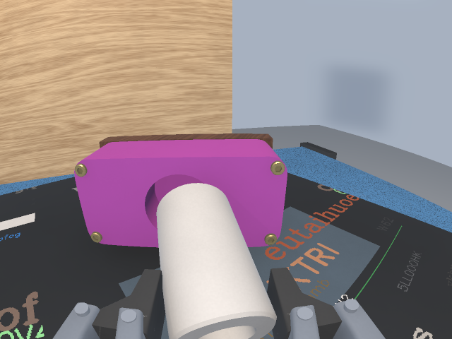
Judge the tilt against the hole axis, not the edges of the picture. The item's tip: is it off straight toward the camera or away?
Toward, by 10°.

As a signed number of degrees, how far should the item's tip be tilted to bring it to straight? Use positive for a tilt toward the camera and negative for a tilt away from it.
-10°

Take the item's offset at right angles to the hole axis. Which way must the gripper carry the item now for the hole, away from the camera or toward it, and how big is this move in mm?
Away from the camera, 3 mm.

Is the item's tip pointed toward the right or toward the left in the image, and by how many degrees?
Toward the left, 15°

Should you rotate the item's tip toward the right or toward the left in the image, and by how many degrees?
Toward the right, 15°

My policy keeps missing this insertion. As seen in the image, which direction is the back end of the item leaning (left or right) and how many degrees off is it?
Right, 15 degrees

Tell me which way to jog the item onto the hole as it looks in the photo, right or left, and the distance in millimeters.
Left, 7 millimeters

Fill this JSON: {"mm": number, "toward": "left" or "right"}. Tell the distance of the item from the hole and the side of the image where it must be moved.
{"mm": 7, "toward": "left"}

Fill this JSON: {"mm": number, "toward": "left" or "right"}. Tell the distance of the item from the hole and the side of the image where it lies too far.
{"mm": 7, "toward": "right"}
